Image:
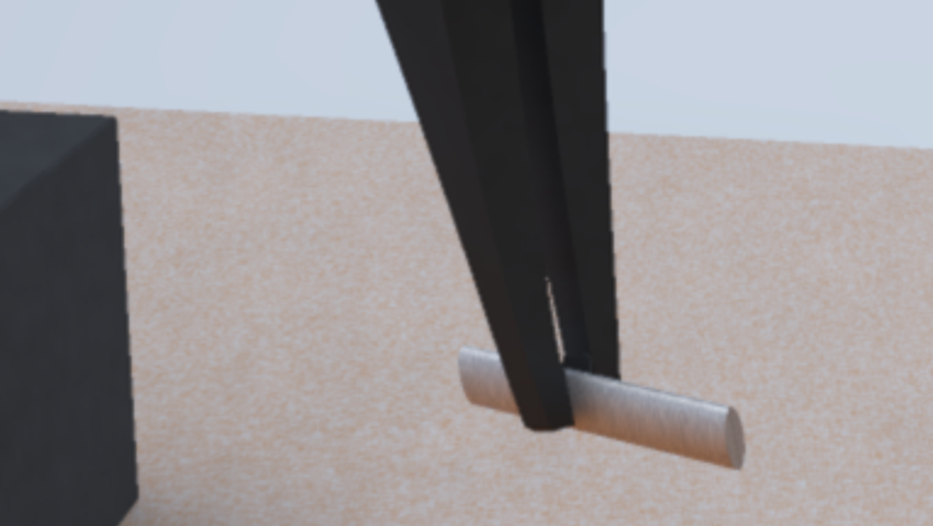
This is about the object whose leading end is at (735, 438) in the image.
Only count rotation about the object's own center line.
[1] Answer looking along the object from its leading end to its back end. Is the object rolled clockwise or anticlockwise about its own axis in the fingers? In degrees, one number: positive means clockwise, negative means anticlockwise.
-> -12
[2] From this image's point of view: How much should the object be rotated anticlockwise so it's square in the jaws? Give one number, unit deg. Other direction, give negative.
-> -12
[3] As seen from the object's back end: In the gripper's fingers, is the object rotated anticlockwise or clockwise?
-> Clockwise
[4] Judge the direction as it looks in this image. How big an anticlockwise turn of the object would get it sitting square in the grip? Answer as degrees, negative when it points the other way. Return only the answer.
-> -12
